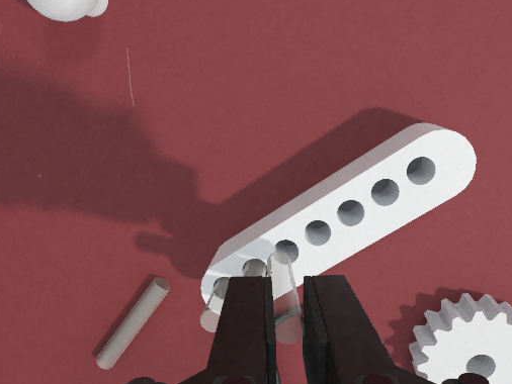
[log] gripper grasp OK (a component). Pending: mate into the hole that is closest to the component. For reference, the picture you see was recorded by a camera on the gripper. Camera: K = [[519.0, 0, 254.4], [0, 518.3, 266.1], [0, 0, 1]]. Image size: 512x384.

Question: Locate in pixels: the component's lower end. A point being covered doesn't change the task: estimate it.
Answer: [278, 261]
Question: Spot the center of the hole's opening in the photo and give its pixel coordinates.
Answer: [285, 252]
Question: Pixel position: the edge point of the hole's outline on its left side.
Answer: [272, 250]
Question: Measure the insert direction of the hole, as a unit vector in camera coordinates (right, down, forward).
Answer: [0.09, -0.34, 0.94]
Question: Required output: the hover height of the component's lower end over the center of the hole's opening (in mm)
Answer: 9 mm
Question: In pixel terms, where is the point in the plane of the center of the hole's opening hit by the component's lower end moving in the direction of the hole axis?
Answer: [280, 253]
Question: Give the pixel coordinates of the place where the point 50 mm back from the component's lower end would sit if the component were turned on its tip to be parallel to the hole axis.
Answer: [268, 323]
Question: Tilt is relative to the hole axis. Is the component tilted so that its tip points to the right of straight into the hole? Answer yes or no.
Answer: no
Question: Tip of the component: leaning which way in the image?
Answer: Left
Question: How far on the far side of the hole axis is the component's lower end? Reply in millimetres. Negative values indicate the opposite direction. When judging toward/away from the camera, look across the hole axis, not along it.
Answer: +1
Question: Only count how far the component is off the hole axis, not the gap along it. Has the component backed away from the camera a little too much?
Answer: Yes
